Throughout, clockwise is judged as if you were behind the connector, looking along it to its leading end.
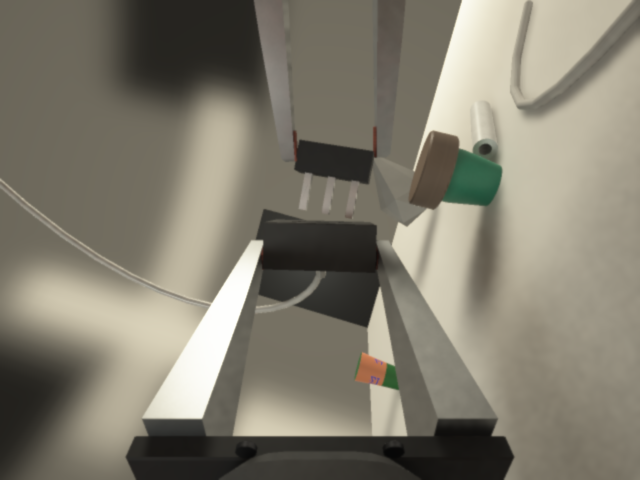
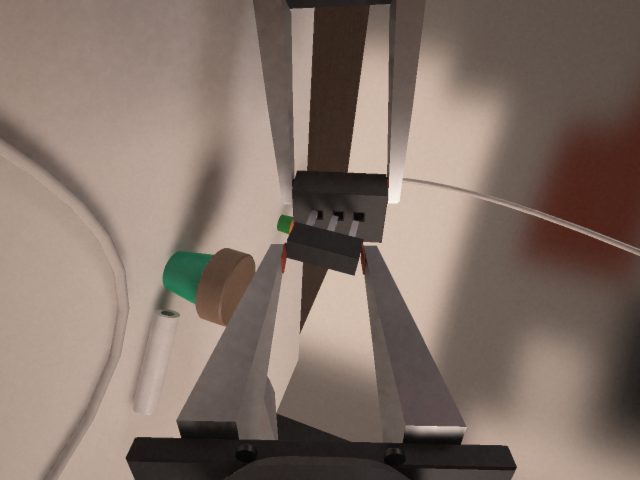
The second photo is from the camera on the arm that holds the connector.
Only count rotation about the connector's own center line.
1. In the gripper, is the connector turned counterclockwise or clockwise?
Clockwise
